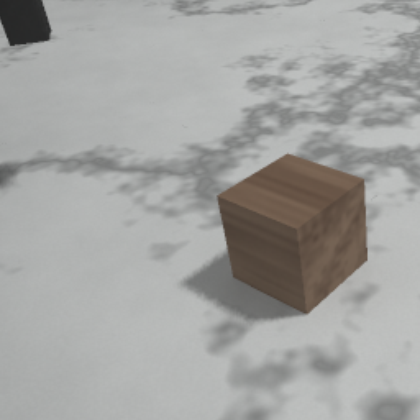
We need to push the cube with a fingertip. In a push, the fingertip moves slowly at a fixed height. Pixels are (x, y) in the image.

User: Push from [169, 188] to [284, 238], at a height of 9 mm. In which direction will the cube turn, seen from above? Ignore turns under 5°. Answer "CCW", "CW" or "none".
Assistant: none

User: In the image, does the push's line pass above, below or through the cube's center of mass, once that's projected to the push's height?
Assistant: Through it

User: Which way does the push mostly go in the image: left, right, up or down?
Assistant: right
